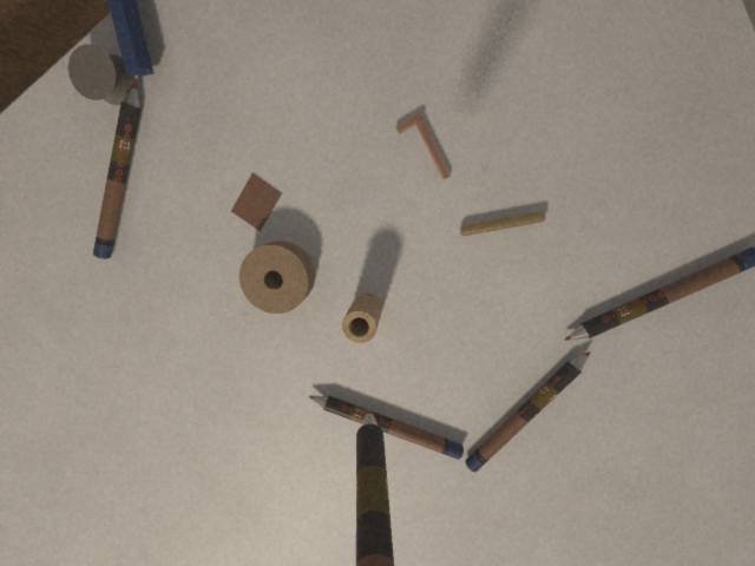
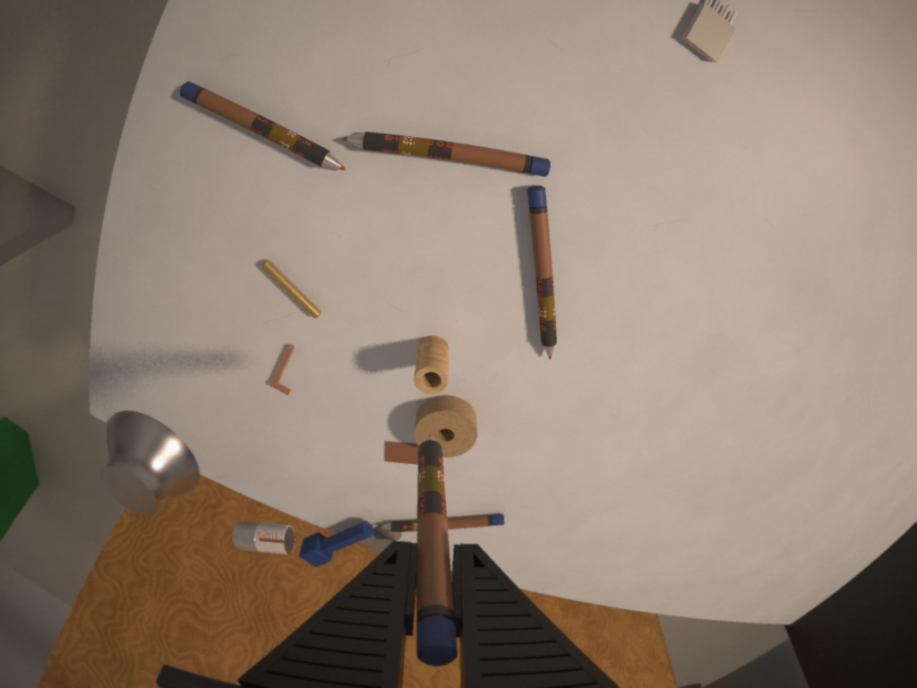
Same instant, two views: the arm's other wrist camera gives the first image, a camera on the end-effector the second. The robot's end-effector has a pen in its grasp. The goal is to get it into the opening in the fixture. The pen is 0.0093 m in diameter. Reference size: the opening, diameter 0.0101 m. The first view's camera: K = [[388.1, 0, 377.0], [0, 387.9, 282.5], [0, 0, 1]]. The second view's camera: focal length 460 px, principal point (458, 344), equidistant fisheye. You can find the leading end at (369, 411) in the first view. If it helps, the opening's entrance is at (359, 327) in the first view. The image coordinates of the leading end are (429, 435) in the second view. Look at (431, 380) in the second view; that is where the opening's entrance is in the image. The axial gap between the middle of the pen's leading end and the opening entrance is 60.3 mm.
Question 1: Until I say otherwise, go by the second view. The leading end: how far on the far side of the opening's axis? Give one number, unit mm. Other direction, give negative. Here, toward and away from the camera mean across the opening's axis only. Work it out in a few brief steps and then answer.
The second view: leading end at (429, 435), opening at (431, 380)
The first view: leading end at (369, 411), opening at (359, 327)
Let g be the gap along the axis, d the offset away from the second view's camera, and s the offset to the right in the second view
s ≈ 1.2 mm
In the second view it looks 22.1 mm out along the axis: 0.58 g + 0.82 d = 22.1
In the first view it looks 15.1 mm across the axis (right is positive): -0.98 d - 0.21 s = 15.1
Solving: g = 60.3 mm, d = -15.7 mm
Answer: -15.7
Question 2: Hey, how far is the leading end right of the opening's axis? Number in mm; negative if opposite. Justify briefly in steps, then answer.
Leading end at (429, 435), opening at (431, 380)
Gap along the axis ≈ 60.3 mm
Pushed straight in, it lands at (435, 355)
Its miss has a component of 2.3 px right
Scale that way ≈ 1.92 px/mm
Offset = 2.3 / 1.92 = 1.2 mm
Answer: 1.2
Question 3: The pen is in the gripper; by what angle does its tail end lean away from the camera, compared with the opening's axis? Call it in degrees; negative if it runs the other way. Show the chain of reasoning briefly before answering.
Leading end at (429, 435)
50 mm back along its center line: (431, 515)
If it were straight, that would be at (423, 536)
The difference has a component of 18.5 px closer to the camera
At about 1.83 px/mm, that's 18.5 / 1.83 = 10.1 mm
Its tail end leans asin(10.1 / 50) = 12° that way, so its leading end points farther from the camera
Answer: -12
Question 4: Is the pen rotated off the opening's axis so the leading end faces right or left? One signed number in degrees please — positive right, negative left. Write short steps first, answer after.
Leading end at (429, 435)
50 mm back along its center line: (431, 515)
If it were straight, that would be at (423, 536)
The difference has a component of 6.6 px right
At about 3.15 px/mm, that's 6.6 / 3.15 = 2.1 mm
Its tail end leans asin(2.1 / 50) = 2° that way, so its leading end points left
Answer: -2
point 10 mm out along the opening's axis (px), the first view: (356, 334)
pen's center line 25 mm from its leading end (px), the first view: (371, 466)
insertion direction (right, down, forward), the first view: [0.10, -0.25, 0.96]
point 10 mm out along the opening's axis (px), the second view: (430, 391)
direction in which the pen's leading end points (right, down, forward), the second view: [-0.07, -0.33, 0.94]
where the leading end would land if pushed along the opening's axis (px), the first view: (383, 345)
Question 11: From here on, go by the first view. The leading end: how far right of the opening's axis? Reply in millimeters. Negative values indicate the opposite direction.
14.6
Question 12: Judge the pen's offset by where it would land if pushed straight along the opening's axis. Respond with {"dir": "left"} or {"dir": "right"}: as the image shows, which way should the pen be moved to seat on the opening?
{"dir": "left"}
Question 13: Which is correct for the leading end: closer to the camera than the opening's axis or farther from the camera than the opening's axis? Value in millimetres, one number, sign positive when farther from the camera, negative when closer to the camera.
5.8
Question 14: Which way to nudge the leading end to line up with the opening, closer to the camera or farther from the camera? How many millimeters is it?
5.8 mm closer
